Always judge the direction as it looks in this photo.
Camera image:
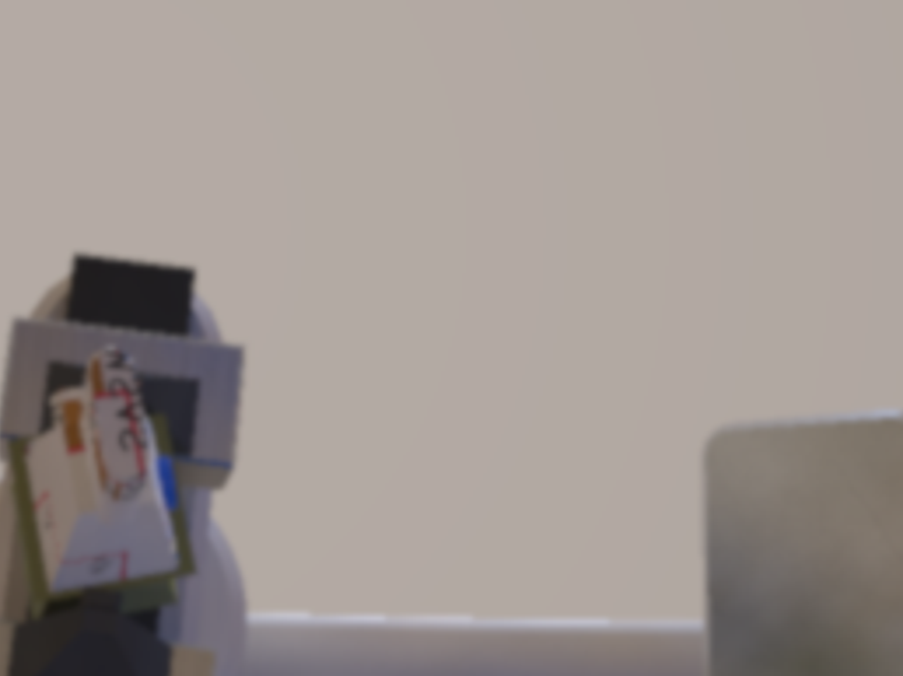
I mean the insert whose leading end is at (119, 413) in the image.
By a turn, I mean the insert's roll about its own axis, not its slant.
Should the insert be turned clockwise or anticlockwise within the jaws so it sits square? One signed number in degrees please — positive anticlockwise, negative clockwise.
-17.3
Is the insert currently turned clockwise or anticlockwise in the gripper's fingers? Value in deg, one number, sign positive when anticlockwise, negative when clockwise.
17.3
